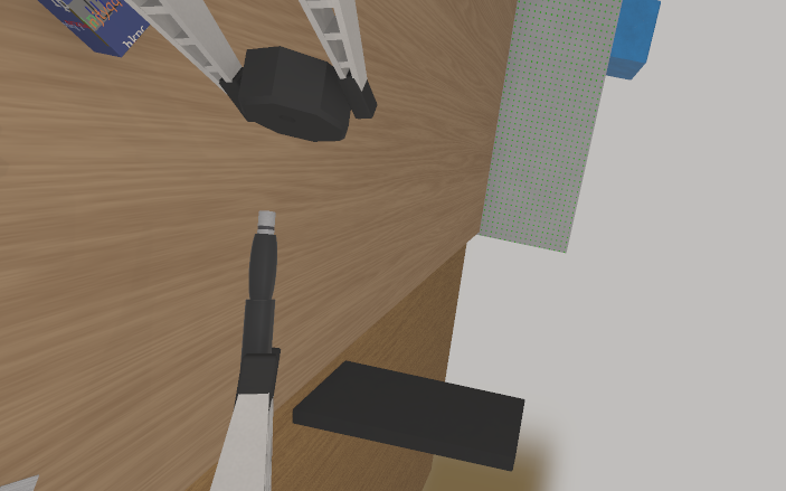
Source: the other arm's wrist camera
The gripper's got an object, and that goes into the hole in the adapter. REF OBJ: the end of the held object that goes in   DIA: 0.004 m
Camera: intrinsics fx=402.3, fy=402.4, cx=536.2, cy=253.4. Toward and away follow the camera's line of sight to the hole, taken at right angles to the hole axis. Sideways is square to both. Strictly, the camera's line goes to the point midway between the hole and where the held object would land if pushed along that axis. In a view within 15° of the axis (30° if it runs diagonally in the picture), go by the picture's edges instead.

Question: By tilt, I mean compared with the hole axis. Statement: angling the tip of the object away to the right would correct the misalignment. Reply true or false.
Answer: true
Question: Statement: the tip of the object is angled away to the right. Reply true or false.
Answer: false
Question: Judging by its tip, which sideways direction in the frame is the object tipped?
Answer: Left
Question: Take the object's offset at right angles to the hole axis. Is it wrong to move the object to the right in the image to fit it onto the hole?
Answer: No
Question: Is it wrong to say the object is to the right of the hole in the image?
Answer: Yes
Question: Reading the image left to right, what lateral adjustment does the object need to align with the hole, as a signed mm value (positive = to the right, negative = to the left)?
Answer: +1 mm
